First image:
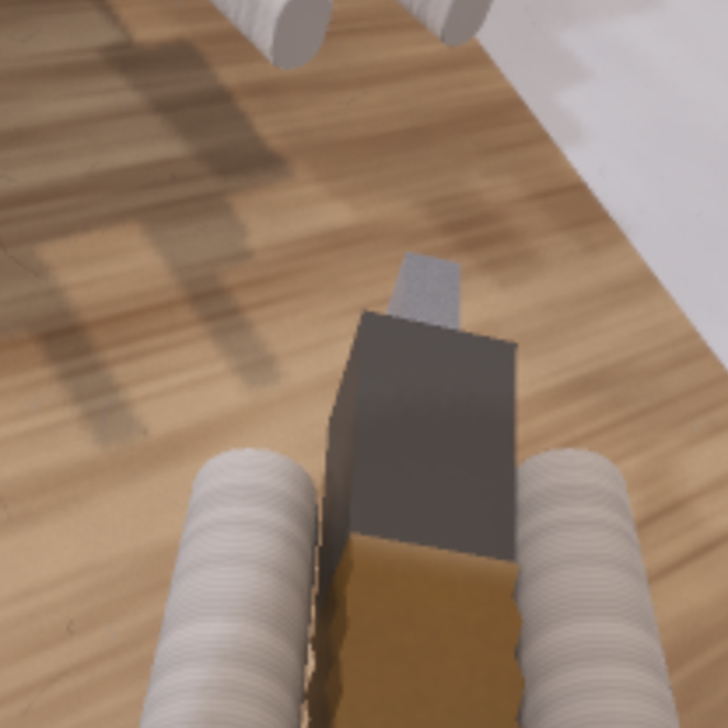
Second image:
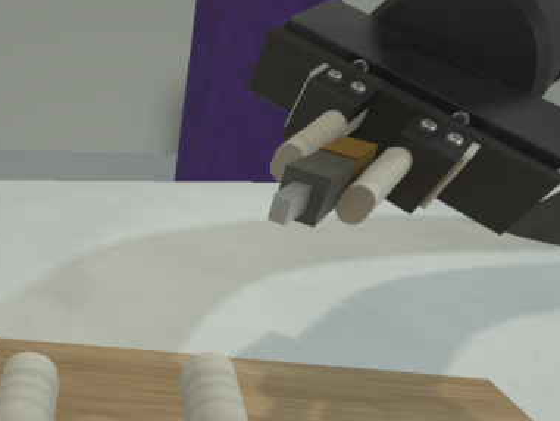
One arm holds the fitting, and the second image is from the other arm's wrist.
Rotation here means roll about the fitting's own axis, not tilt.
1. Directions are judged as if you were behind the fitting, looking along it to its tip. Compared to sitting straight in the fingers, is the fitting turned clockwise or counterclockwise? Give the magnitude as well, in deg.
clockwise, 15°

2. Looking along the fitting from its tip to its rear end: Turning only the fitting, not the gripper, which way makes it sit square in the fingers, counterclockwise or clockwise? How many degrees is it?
clockwise, 15°

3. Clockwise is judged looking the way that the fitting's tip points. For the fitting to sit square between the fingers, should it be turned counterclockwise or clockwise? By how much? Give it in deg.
counterclockwise, 15°

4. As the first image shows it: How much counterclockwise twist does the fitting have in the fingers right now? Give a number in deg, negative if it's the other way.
-15
